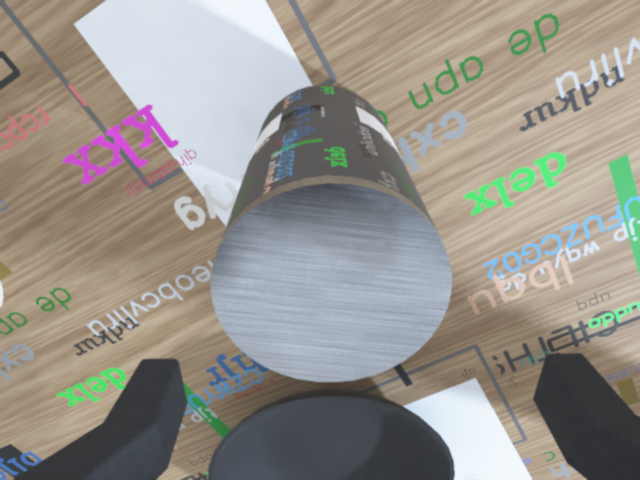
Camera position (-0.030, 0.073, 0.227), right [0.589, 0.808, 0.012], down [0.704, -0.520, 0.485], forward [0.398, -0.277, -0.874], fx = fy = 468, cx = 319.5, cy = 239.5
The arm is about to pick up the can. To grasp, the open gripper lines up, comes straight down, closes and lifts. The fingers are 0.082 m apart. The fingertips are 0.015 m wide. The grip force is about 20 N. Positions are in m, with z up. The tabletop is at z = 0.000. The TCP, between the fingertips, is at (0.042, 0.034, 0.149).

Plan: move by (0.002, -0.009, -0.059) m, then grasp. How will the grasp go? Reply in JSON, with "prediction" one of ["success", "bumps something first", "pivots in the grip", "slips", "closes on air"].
{"prediction": "success"}

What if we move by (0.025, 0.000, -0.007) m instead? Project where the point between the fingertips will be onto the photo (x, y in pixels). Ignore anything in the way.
(410, 415)

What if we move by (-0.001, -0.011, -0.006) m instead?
(320, 377)
